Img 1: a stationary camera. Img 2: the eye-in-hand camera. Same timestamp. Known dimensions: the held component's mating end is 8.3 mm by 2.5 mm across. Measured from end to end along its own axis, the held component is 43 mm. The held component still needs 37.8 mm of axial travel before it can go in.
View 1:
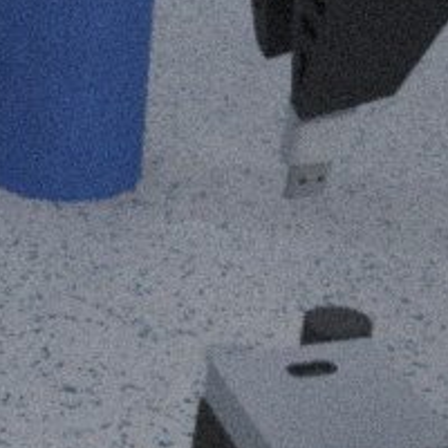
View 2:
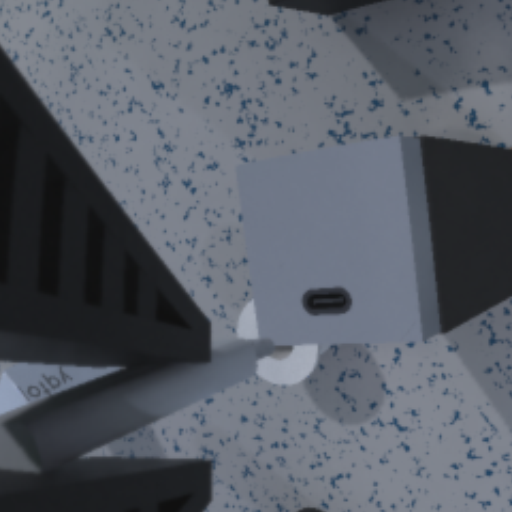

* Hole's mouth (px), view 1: (311, 369)
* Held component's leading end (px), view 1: (304, 194)
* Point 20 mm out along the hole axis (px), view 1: (332, 280)
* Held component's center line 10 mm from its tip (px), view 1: (315, 140)
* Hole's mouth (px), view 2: (326, 301)
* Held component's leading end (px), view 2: (251, 347)
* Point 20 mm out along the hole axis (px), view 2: (267, 320)
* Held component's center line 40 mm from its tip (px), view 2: (29, 439)
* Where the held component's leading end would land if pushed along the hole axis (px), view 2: (370, 303)
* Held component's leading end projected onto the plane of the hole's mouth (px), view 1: (268, 371)

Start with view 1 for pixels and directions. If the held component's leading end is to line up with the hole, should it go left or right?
Right

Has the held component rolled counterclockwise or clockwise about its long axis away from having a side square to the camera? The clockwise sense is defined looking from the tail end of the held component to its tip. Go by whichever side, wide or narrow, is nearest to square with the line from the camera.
Counterclockwise

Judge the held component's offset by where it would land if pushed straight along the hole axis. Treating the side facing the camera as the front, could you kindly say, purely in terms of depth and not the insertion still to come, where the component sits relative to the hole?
In front of it

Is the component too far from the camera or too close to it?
Too close to the camera, by 4 mm.

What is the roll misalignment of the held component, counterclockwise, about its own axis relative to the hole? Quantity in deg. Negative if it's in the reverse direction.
3

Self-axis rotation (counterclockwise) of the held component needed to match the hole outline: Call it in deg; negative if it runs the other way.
-3
